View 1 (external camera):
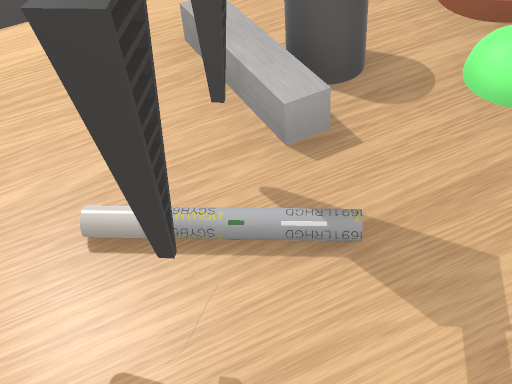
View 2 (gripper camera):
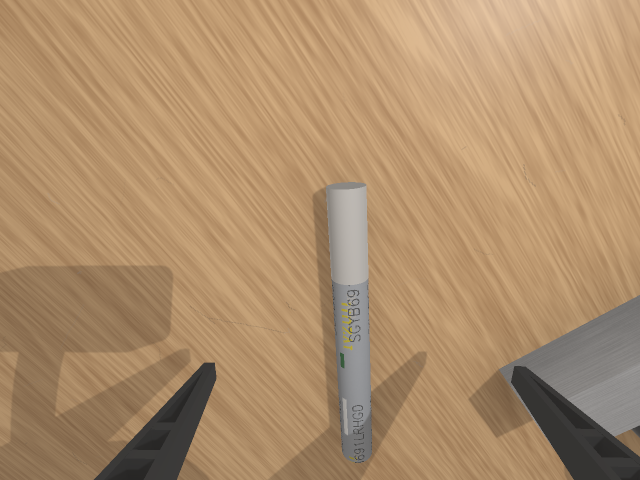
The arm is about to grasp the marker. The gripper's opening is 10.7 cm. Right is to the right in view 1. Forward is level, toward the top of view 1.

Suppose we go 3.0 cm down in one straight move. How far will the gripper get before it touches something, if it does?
All the way
